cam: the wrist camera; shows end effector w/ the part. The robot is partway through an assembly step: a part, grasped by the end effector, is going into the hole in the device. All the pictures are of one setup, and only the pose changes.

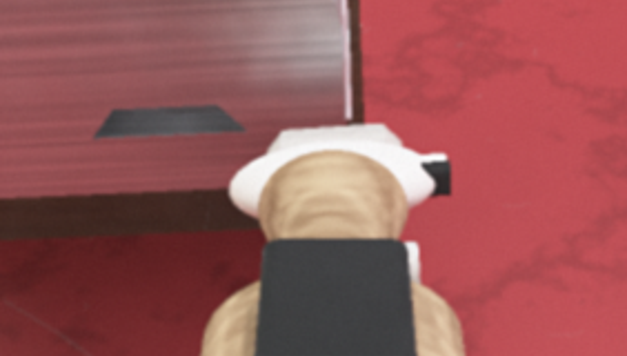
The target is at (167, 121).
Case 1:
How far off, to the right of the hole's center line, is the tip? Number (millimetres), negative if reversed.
26
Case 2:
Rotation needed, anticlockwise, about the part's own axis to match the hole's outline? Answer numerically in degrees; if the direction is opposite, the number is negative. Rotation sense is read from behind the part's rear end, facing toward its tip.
-1.8
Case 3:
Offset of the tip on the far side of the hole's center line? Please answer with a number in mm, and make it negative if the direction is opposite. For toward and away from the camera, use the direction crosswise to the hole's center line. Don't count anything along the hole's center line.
-8
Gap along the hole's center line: 9 mm

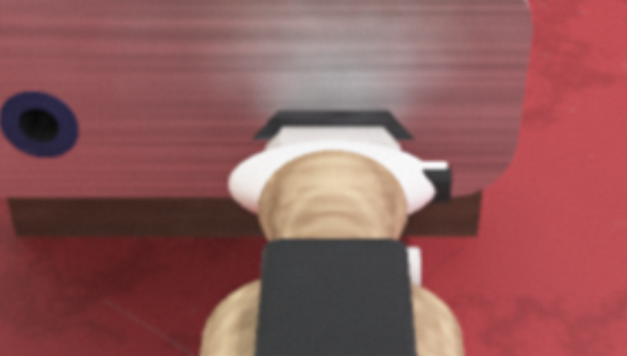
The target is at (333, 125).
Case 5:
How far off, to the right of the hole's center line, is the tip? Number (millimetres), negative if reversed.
0
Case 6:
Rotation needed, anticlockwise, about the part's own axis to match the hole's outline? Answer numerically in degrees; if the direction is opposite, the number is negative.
0.0
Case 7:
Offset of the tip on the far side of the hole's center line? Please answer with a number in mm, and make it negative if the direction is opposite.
0
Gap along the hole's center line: 3 mm

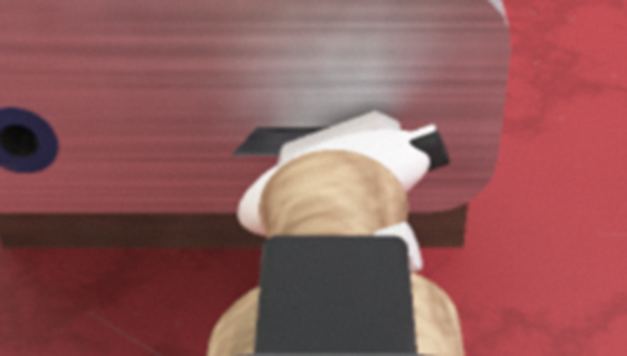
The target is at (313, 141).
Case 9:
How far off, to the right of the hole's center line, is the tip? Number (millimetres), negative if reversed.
3
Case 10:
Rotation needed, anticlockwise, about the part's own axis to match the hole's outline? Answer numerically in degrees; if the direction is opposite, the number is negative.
-23.3
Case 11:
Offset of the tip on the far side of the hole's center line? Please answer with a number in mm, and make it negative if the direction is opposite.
-2
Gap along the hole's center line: 1 mm

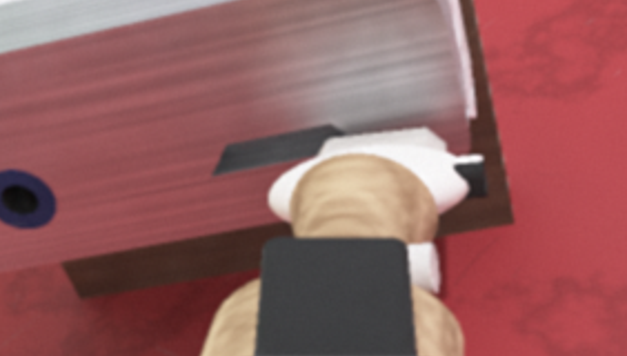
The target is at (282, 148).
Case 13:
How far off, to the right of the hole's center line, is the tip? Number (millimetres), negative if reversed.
15
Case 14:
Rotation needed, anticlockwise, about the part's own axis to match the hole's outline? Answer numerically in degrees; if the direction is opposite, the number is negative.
2.0
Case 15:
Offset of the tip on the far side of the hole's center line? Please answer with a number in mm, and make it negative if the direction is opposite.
-4
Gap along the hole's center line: 2 mm

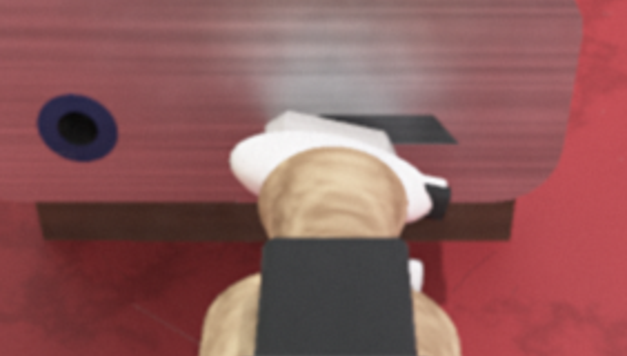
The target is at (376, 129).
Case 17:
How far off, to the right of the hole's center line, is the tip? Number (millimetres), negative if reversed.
-6
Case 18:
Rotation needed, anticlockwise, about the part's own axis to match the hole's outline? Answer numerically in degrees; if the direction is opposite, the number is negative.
14.5
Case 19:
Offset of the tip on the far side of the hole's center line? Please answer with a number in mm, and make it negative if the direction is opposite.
0
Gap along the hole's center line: 0 mm

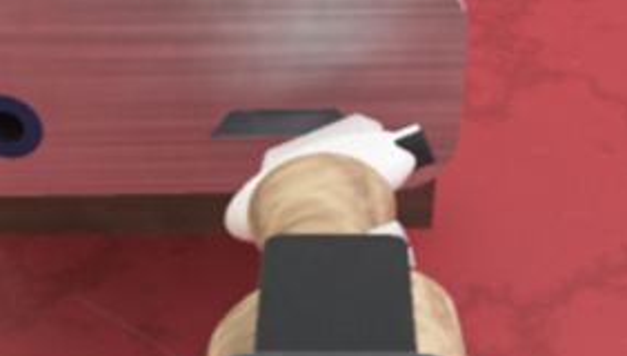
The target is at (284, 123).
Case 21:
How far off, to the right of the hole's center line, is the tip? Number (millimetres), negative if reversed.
5
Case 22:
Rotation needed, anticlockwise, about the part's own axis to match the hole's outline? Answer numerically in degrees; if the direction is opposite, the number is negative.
-24.0
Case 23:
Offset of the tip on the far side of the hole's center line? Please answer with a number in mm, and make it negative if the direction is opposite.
-4
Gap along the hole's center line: 11 mm

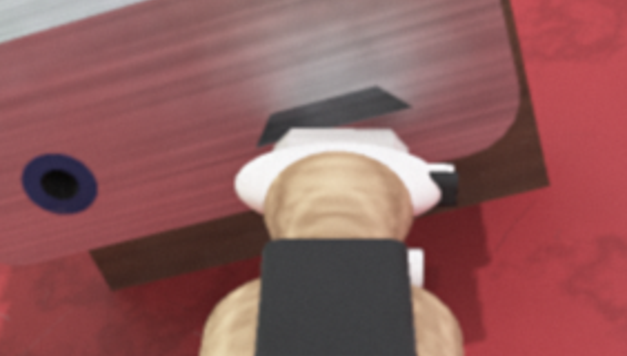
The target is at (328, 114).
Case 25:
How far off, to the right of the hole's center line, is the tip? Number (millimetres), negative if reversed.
2
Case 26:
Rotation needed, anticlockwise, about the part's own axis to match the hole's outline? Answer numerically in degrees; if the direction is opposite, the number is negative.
17.0
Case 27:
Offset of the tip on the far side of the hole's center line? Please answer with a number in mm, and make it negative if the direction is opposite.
2
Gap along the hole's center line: 3 mm

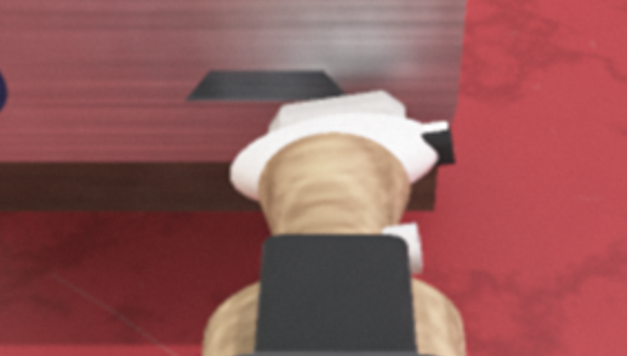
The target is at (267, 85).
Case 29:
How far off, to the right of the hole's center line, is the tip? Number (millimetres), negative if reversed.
10
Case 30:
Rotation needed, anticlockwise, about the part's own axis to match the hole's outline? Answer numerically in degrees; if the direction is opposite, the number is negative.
-10.4
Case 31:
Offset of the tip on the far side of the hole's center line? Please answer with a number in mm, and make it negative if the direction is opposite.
1
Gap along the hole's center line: 4 mm
